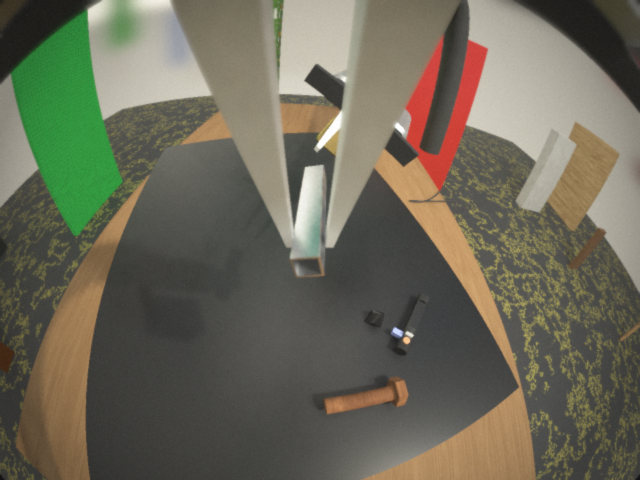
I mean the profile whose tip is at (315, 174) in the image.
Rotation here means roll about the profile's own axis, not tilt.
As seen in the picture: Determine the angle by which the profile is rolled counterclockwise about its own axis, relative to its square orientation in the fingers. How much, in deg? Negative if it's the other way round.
11

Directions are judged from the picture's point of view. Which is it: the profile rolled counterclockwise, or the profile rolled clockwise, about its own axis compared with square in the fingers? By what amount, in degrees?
Counterclockwise, 11°
